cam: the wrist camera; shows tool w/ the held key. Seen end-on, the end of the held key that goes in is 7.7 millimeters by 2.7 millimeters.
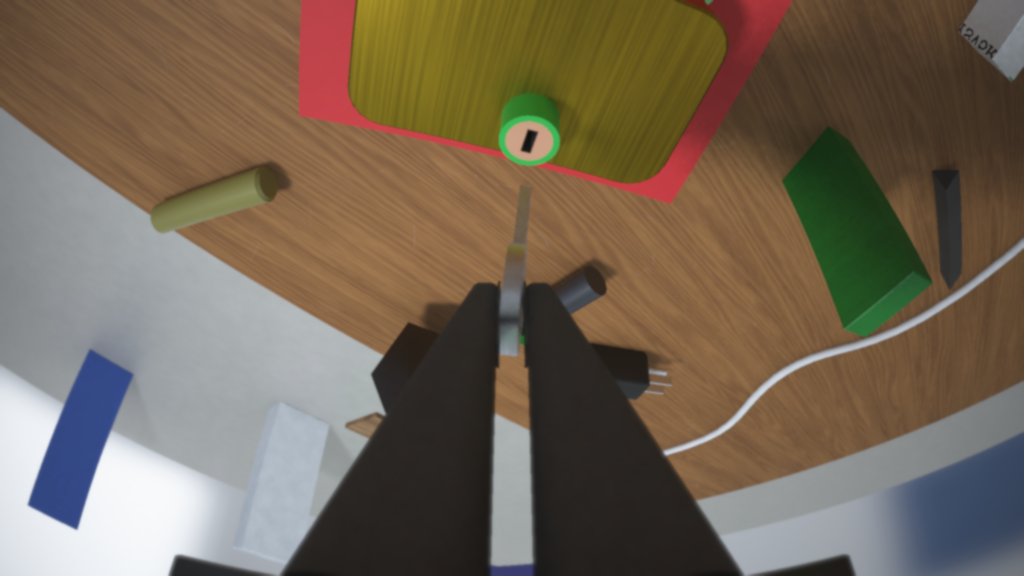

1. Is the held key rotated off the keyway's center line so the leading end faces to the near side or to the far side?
Near side

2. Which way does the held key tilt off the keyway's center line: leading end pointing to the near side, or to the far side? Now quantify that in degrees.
Near side, 7°

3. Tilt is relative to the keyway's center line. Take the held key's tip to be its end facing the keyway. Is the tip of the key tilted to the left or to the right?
The tip is tilted to the right.

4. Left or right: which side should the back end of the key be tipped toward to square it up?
Right

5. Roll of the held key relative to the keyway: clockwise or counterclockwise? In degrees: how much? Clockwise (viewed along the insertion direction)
Counterclockwise, 15°

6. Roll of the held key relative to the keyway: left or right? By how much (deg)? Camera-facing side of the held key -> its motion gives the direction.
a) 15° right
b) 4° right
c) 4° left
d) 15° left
d
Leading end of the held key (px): (526, 188)
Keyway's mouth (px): (529, 141)
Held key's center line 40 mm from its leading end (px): (510, 327)
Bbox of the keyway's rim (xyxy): [520, 128, 538, 153]
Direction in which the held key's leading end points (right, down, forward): [0.10, -0.84, 0.53]

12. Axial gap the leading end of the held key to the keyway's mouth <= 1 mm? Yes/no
No
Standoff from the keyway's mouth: 21 mm
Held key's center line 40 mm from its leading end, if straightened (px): (518, 315)
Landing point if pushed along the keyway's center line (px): (529, 141)
